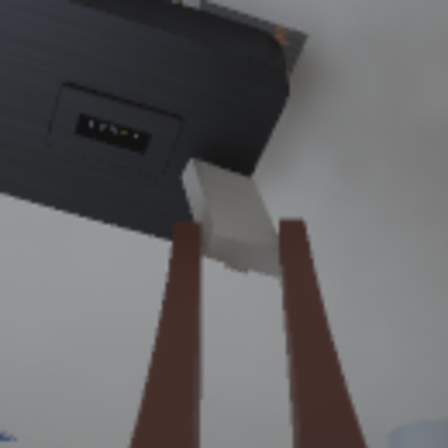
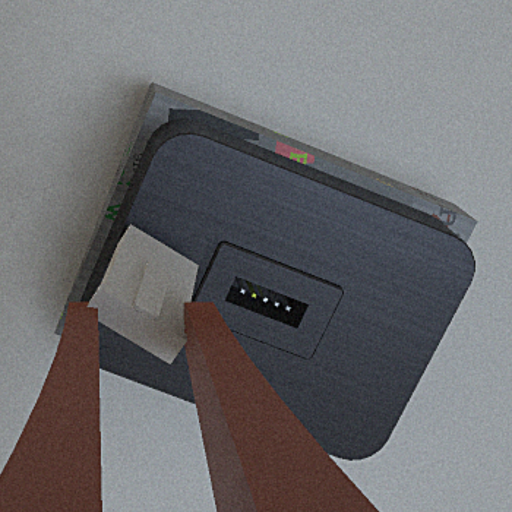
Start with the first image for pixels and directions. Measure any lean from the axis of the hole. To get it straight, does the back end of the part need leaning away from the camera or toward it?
Away from the camera
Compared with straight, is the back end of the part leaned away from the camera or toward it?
Toward the camera
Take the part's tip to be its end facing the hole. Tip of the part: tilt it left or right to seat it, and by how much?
Right by 9.8°
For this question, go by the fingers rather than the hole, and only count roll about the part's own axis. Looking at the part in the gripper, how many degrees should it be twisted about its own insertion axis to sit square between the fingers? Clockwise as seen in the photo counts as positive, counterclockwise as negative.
-29.1°
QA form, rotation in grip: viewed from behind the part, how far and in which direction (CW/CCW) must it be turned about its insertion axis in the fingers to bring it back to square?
29.1° CCW
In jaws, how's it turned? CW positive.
+29.1°
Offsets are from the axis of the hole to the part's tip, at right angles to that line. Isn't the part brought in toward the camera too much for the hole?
No
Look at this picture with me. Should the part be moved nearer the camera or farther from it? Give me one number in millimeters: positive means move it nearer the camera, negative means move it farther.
+8 mm
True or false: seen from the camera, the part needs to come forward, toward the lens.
True
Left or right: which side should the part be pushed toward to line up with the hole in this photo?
left
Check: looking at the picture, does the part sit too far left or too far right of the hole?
Too far right
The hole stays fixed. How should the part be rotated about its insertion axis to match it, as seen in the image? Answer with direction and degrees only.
counterclockwise 7.8 degrees
